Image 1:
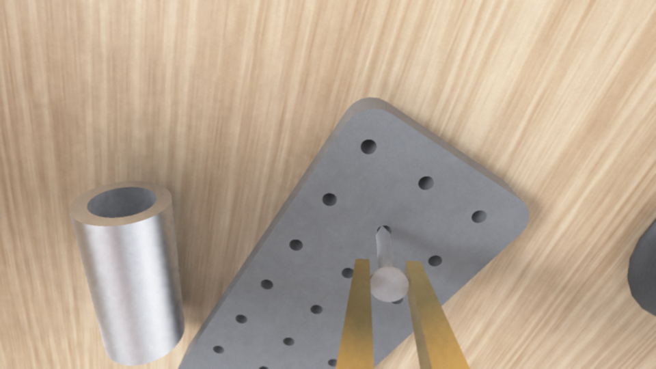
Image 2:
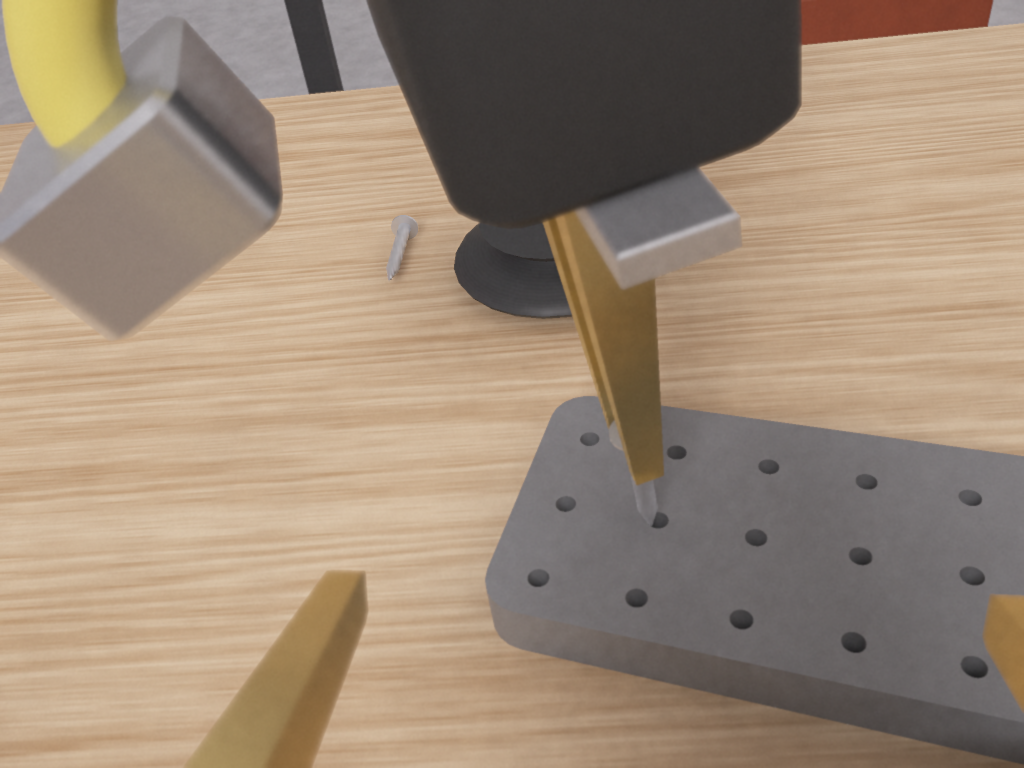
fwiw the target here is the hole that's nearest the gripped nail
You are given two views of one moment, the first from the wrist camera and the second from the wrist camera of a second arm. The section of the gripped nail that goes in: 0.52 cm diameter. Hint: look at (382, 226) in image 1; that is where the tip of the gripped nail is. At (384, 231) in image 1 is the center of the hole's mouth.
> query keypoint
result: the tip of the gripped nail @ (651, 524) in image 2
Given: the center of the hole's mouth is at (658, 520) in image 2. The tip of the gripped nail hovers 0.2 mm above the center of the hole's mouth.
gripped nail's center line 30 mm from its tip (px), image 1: (387, 270)
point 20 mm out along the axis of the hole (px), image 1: (389, 264)
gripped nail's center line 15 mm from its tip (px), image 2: (644, 490)
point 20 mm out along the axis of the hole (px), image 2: (657, 468)
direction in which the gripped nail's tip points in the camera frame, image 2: [0.21, 0.69, 0.70]
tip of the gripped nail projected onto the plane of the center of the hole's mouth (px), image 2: (651, 525)
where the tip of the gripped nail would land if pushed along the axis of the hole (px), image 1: (382, 226)
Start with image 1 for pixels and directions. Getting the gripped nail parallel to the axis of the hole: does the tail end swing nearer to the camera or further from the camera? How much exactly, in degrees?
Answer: further, 7 degrees
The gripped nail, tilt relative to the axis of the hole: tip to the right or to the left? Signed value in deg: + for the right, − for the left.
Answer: 1
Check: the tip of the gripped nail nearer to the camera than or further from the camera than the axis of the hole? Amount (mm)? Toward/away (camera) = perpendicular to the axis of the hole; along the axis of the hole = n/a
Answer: nearer, 2.5 mm
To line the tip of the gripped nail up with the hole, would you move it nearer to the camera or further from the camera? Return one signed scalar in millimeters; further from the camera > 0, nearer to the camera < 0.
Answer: 2.5
